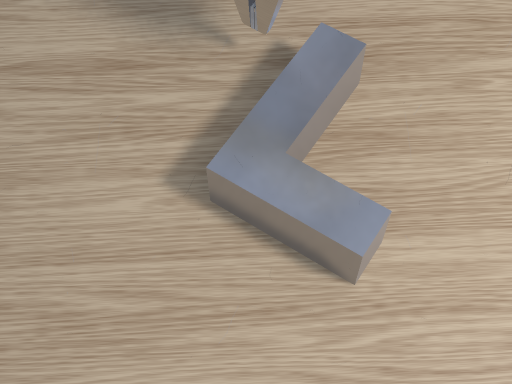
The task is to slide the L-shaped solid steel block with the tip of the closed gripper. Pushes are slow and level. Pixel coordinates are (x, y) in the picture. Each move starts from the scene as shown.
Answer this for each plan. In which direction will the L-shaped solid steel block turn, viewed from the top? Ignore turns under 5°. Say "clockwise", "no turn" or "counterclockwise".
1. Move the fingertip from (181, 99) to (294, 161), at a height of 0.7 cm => no turn
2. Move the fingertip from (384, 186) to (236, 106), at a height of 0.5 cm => counterclockwise
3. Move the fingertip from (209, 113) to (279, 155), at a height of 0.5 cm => no turn
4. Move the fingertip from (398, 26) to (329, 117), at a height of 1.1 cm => no turn
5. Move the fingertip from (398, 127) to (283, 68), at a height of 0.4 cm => counterclockwise
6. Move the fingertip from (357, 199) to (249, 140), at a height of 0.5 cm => no turn
